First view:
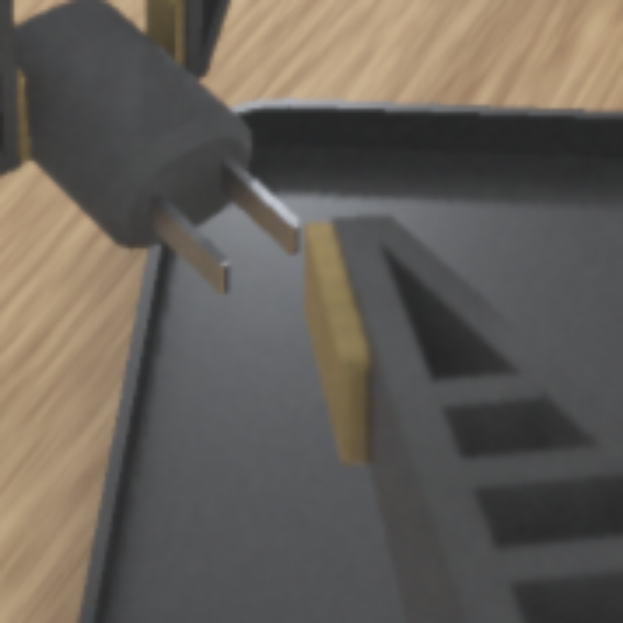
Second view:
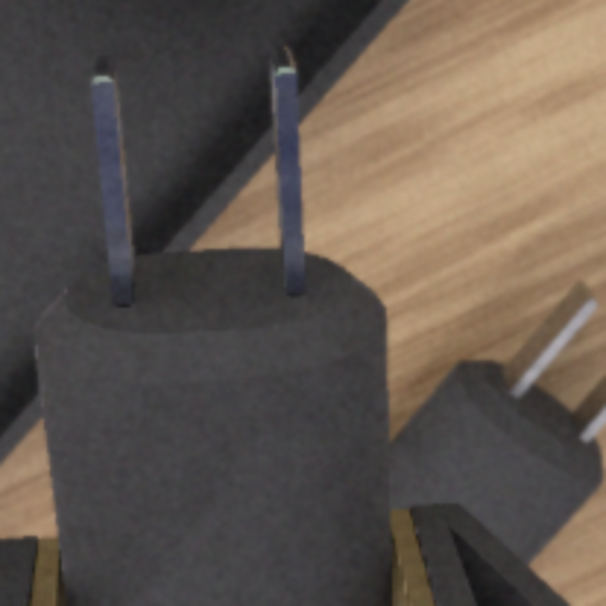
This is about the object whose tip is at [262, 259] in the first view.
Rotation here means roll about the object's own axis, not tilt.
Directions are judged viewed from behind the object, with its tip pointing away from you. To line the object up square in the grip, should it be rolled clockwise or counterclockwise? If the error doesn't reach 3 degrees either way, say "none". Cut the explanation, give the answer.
none
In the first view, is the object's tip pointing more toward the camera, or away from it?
toward
